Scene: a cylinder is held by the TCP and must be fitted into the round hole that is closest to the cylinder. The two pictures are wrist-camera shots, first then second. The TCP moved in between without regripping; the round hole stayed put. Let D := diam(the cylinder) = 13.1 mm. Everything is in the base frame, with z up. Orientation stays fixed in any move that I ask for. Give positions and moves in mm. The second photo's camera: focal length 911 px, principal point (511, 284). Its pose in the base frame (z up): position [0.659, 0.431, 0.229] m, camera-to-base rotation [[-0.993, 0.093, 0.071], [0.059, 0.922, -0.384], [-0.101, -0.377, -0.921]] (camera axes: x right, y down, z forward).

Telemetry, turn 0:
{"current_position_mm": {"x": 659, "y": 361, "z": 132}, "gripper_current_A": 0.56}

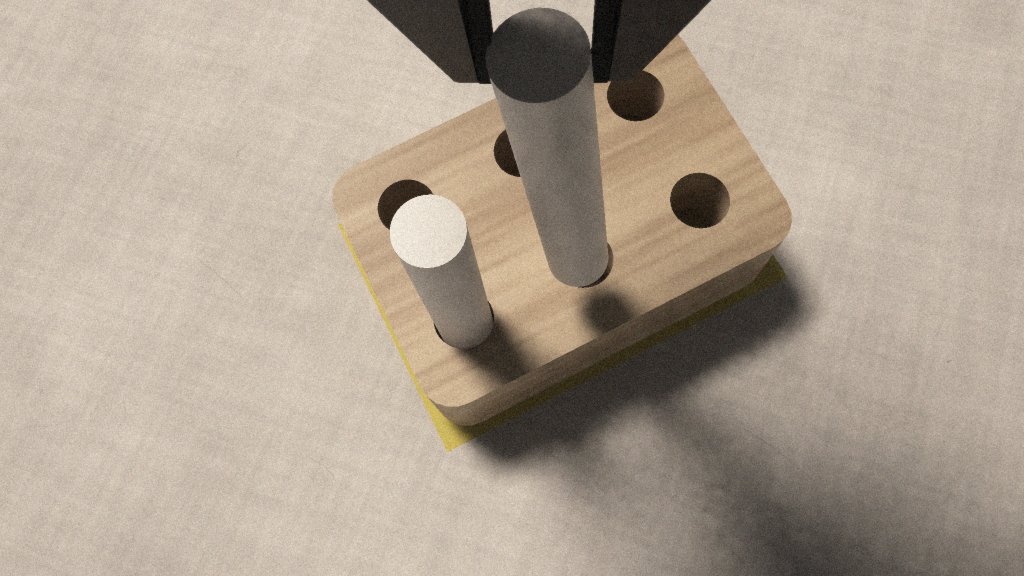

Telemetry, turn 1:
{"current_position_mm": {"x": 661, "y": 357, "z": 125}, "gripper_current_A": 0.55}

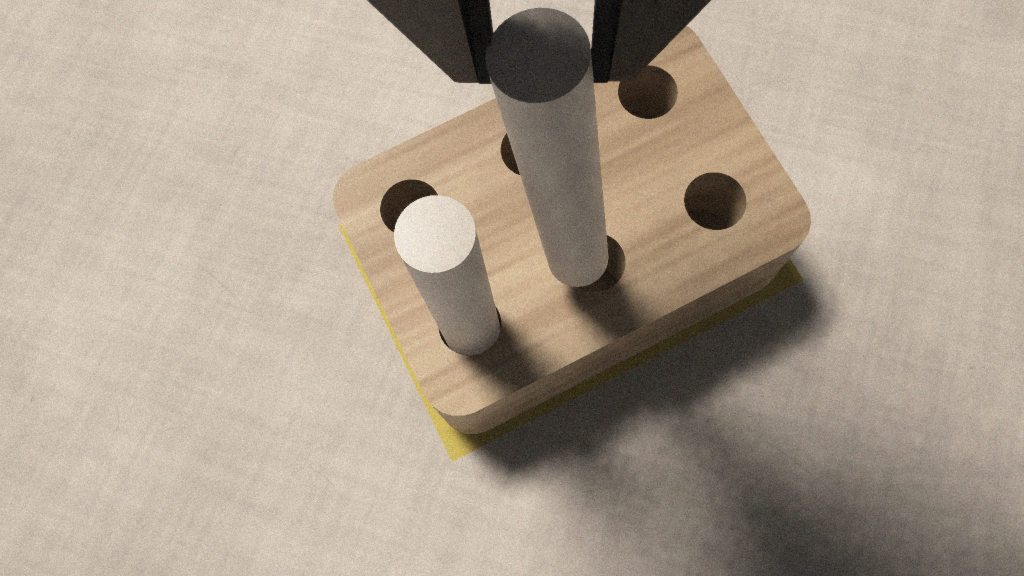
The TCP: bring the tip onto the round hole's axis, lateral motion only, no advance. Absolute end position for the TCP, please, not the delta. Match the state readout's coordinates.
{"x": 657, "y": 355, "z": 125}
